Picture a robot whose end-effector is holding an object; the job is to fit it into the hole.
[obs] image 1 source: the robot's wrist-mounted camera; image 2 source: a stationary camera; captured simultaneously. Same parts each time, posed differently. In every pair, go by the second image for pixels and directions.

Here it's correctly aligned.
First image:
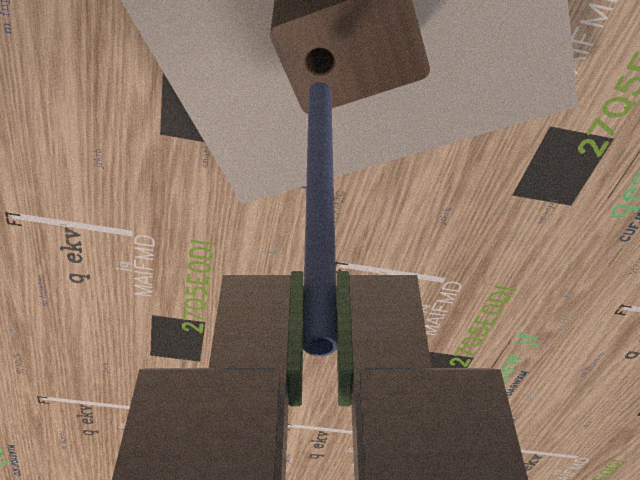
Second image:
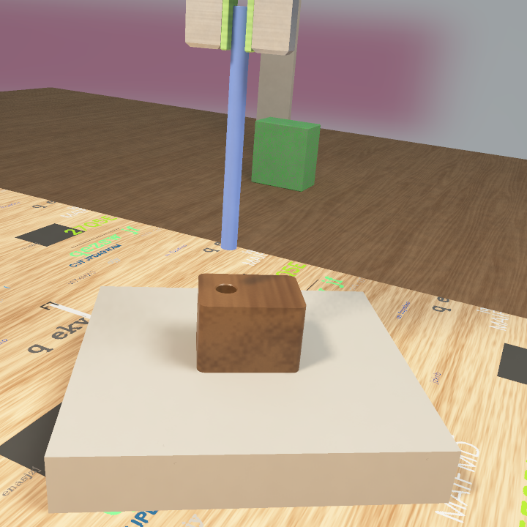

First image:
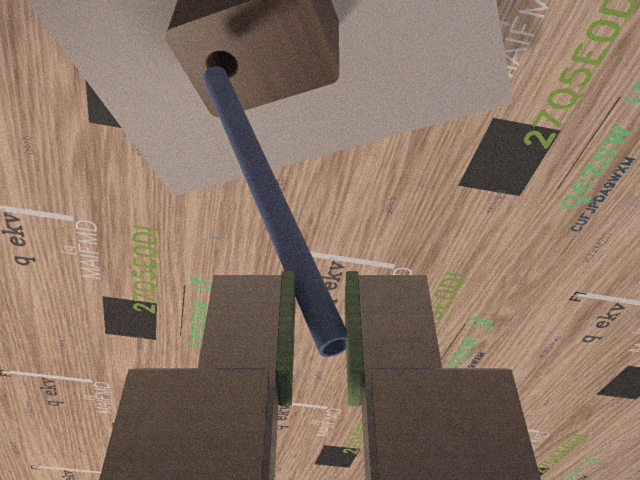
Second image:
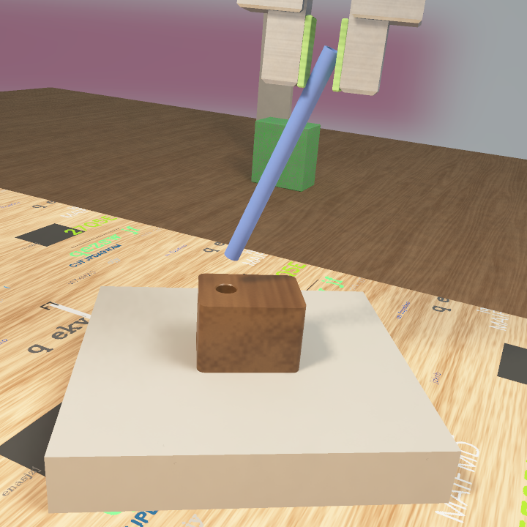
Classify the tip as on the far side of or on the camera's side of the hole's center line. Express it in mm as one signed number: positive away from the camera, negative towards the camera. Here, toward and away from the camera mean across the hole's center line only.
4.4

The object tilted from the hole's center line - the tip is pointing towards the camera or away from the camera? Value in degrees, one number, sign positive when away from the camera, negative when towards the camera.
7
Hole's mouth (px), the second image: (226, 288)
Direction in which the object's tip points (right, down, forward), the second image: [-0.41, 0.80, 0.44]

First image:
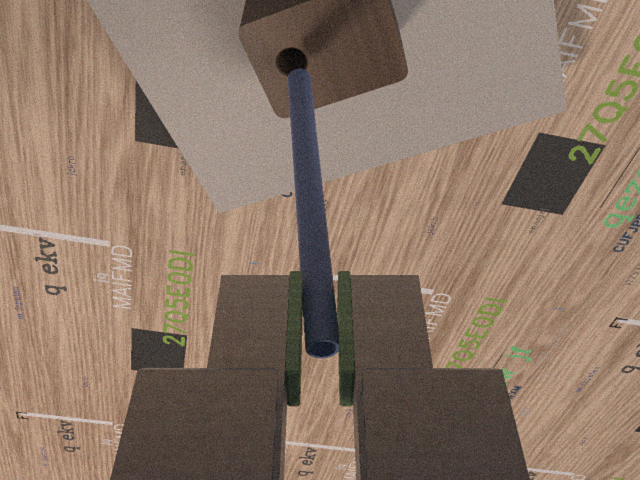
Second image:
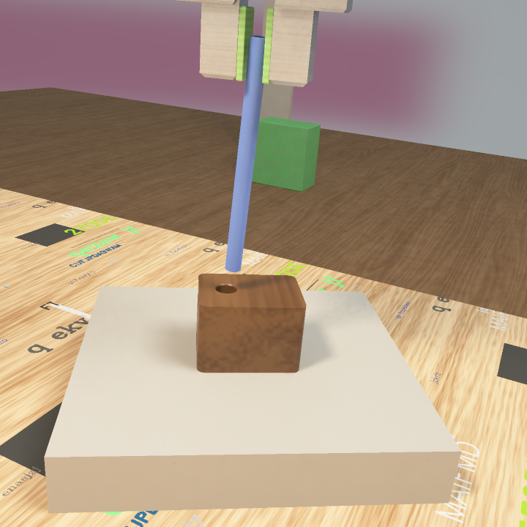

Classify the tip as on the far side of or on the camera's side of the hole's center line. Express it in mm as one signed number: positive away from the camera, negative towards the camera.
-0.8

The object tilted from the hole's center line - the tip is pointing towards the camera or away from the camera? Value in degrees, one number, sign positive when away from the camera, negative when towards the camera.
5
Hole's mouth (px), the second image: (226, 288)
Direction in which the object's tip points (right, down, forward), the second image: [-0.12, 0.88, 0.45]

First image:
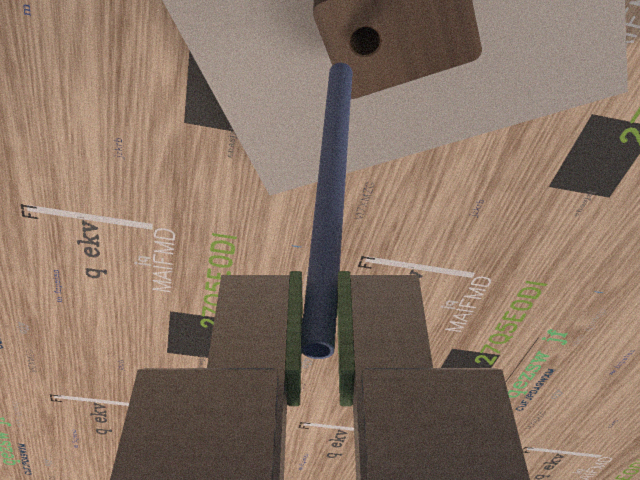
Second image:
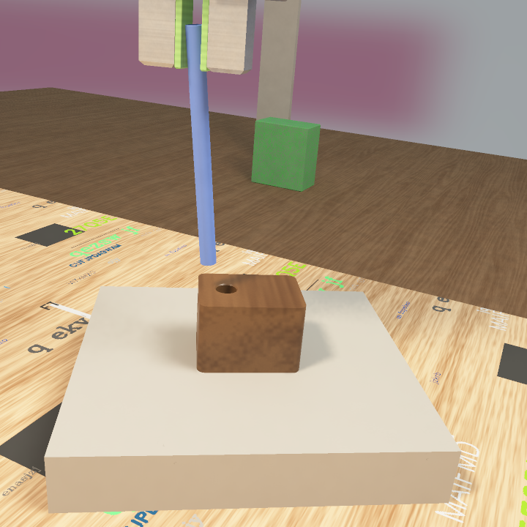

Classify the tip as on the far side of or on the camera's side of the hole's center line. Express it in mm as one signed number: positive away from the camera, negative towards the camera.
-1.2

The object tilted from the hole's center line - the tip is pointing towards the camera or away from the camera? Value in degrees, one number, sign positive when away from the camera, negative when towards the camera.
3
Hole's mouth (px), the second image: (226, 288)
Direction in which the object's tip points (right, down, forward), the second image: [0.01, 0.90, 0.43]

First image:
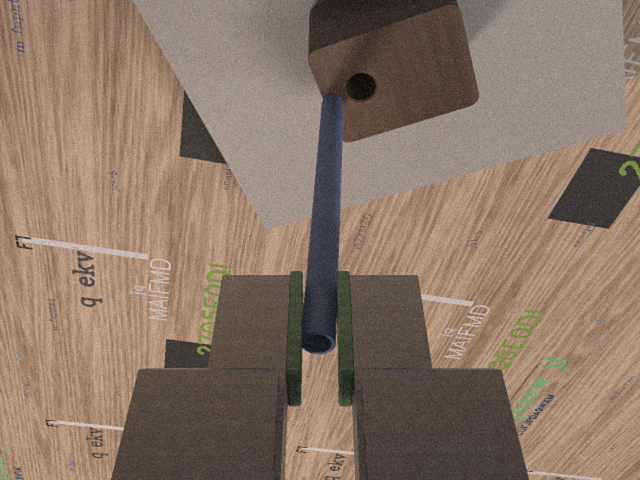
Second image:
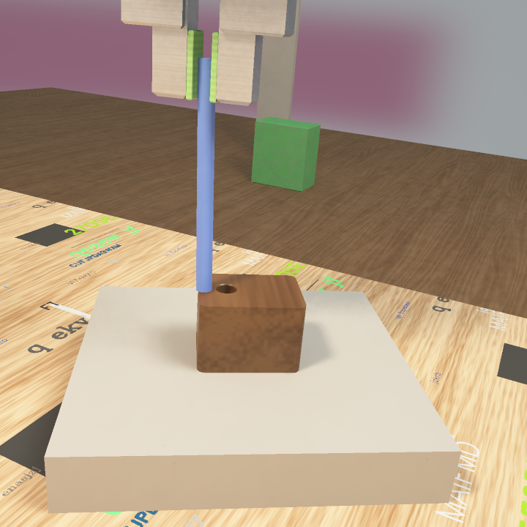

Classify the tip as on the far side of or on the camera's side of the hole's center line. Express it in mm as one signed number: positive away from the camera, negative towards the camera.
-2.9

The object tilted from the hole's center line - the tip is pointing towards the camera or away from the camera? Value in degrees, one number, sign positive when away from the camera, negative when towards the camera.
-4
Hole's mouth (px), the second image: (226, 288)
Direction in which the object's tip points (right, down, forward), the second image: [-0.04, 0.95, 0.32]
